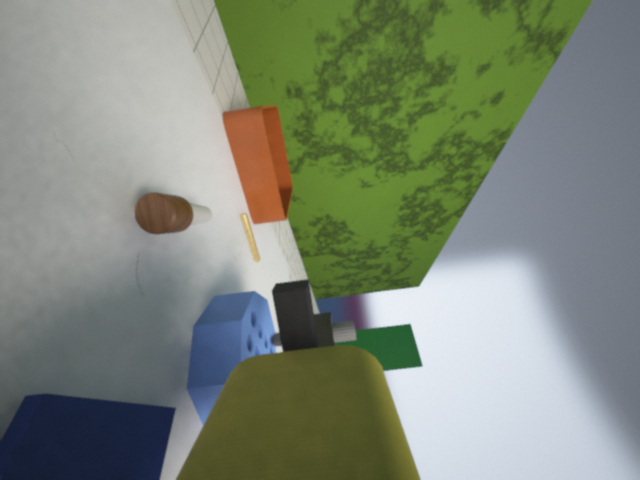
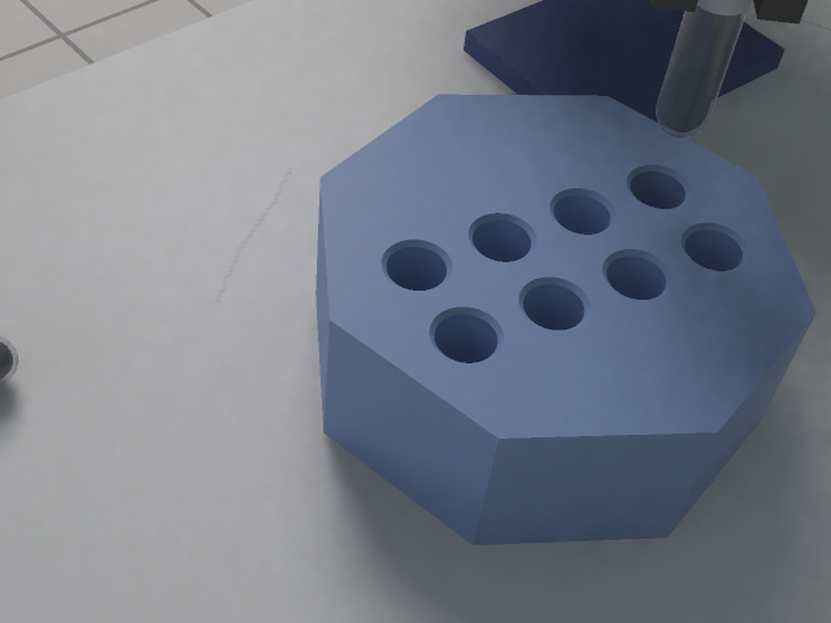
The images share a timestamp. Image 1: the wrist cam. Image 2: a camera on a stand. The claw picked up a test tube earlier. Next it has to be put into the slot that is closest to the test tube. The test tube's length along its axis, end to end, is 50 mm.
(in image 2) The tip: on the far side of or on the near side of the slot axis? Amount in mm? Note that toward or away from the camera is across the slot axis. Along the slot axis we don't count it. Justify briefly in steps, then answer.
Image 2: tip at (676,131), slot at (659,186)
Image 1: tip at (269,340), slot at (250,342)
Let g be the gap along the axis, d the offset away from image 2's camera, and s the offset to the right in image 2
s ≈ -0.1 mm
In image 2 it looks 9.0 mm out along the axis: 0.77 g + 0.64 d = 9.0
In image 1 it looks 10.8 mm out along the axis: 0.94 g - 0.32 d - 0.09 s = 10.8
Solving: g = 11.5 mm, d = 0.2 mm
So: Far side, 0.2 mm
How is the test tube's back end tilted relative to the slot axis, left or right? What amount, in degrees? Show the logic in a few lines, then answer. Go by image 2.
Tip at (676,131)
20 mm back along its center line: (711,24)
If it were straight, that would be at (711,24)
The difference has a component of 0.0 px right
At about 6.99 px/mm, that's 0.0 / 6.99 = 0.0 mm
Its back end leans asin(0.0 / 20) = 0° that way
So: 0 degrees
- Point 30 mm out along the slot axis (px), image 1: (300,336)
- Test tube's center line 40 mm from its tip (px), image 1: (337,332)
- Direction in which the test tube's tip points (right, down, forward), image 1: [-0.99, 0.13, 0.03]
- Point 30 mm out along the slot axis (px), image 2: (708,34)
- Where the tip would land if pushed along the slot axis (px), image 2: (658,185)
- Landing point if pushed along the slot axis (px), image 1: (250,342)
